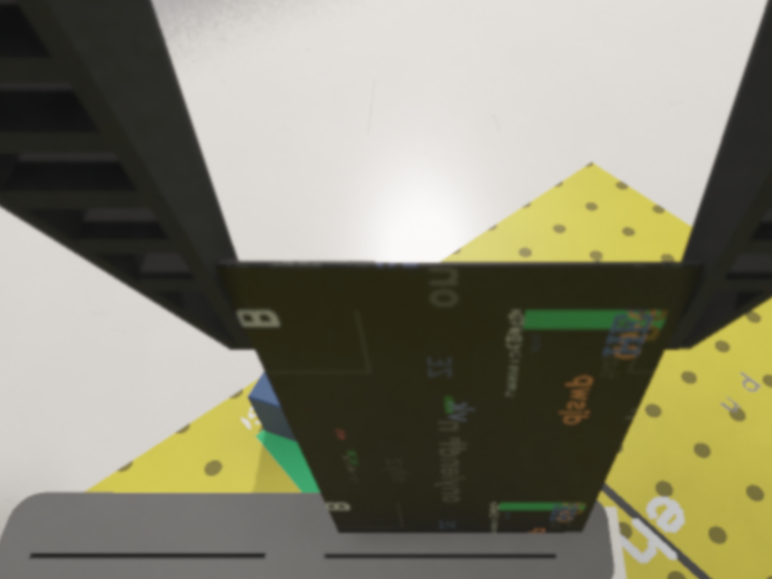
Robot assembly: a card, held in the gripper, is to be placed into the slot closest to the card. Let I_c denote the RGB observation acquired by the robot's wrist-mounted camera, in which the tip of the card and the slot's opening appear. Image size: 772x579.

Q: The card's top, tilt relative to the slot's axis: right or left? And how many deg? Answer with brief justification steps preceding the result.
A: Lower end at [460, 531]
50 mm back along its center line: [460, 421]
If it were straight, that would be at [464, 421]
The difference has a component of 3.5 px left
At about 6.35 px/mm, that's 3.5 / 6.35 = 0.6 mm
Its top leans asin(0.6 / 50) = 1° that way, so its lower end points right
Answer: 1° left
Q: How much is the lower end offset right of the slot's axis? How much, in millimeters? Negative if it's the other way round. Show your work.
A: Lower end at [460, 531], slot at [440, 555]
Gap along the axis ≈ 10.5 mm
Pushed straight in, it lands at [460, 546]
Its miss has a component of 19.6 px right
Scale that way ≈ 4.26 px/mm
Offset = 19.6 / 4.26 = 4.6 mm
Answer: +4.6
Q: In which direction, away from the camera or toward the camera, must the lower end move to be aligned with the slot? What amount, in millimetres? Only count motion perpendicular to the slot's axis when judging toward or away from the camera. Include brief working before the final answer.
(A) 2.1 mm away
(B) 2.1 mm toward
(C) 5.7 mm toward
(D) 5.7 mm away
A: Lower end at [460, 531], slot at [440, 555]
Gap along the axis ≈ 10.5 mm
Pushed straight in, it lands at [460, 546]
Its miss has a component of 8.8 px away from the camera
Scale that way ≈ 4.2 px/mm
Offset = 8.8 / 4.2 = 2.1 mm
Answer: B
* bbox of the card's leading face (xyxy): [345, 529, 575, 533]
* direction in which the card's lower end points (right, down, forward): [-0.01, 0.55, 0.83]
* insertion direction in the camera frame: [-0.02, 0.55, 0.83]
